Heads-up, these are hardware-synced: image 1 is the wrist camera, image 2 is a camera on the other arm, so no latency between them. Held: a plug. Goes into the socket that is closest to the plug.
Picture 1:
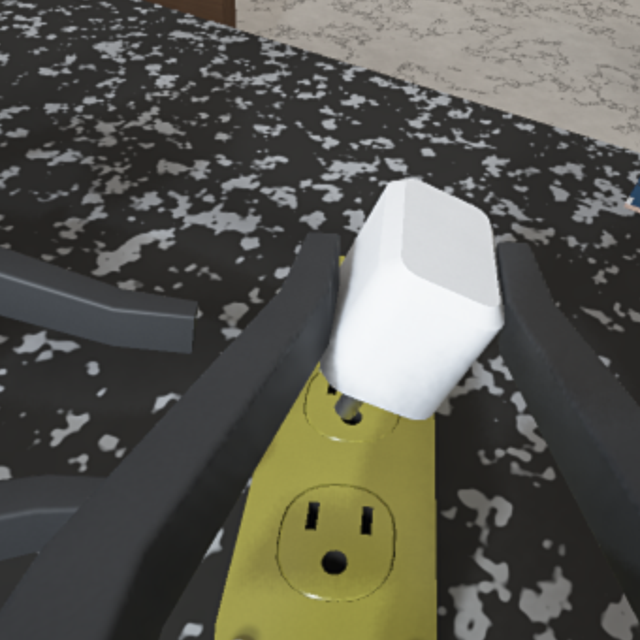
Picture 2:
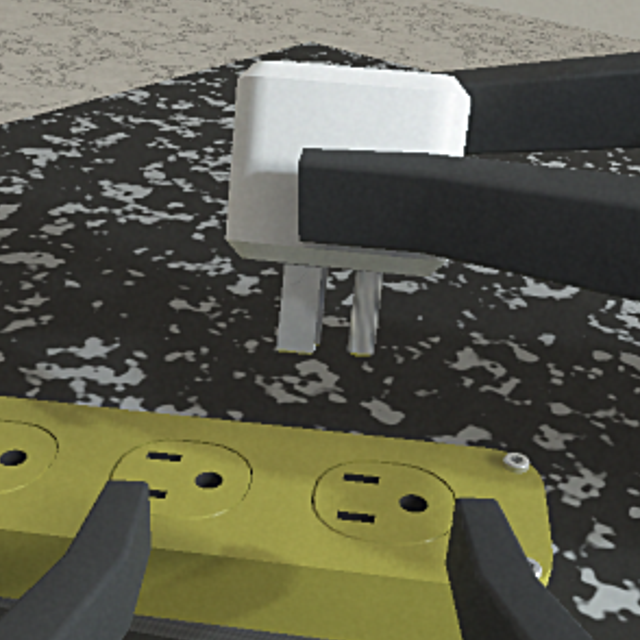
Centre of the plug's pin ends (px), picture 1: (346, 390)
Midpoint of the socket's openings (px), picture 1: (337, 538)
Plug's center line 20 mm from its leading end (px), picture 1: (387, 329)
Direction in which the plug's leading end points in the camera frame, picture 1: [-0.46, 0.74, 0.49]
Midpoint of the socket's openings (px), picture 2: (384, 500)
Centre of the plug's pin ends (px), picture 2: (327, 350)
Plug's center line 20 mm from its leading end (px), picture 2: (339, 236)
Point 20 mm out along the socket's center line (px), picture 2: (394, 416)
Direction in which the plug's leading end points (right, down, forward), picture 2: [-0.09, 0.96, 0.27]
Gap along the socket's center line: 33.2 mm
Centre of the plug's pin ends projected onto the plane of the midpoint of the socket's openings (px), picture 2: (318, 496)
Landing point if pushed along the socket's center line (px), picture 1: (337, 488)
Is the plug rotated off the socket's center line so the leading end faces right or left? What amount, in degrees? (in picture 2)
1.5° left
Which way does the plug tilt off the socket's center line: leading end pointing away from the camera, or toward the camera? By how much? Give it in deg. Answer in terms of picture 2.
21.1° toward
